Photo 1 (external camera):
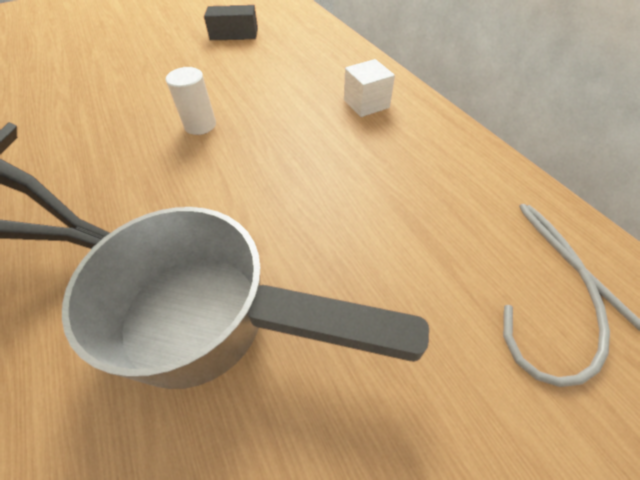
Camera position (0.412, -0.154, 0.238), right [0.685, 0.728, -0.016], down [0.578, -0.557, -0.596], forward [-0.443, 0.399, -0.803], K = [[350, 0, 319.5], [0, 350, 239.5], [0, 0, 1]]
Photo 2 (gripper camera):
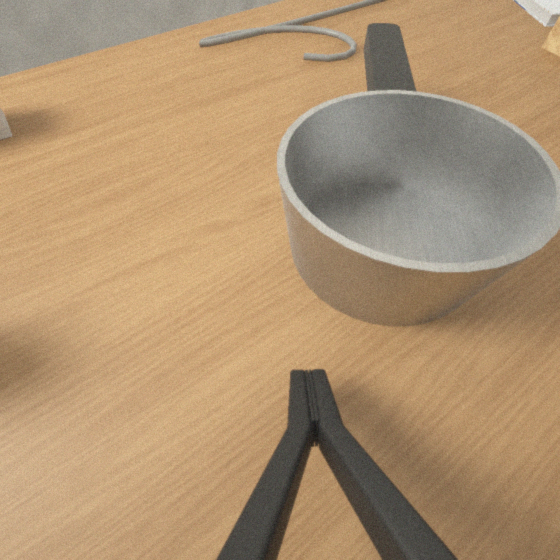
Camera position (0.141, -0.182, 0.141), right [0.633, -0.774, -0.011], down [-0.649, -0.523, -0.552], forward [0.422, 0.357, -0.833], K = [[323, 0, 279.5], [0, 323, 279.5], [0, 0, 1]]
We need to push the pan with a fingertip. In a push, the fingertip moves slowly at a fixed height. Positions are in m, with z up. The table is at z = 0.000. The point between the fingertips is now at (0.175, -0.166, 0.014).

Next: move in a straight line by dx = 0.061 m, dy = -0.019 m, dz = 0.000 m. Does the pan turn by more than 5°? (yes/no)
yes

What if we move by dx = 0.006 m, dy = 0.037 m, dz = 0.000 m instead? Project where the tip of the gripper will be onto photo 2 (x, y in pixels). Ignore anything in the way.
(248, 317)

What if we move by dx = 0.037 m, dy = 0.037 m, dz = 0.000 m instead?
(291, 272)

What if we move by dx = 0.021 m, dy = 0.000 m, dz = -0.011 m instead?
(334, 351)

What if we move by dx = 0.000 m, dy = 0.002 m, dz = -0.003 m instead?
(303, 380)

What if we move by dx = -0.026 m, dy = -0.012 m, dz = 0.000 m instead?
(290, 464)

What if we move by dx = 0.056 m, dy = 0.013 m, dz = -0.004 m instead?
(355, 277)

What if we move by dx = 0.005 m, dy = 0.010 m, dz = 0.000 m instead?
(295, 357)
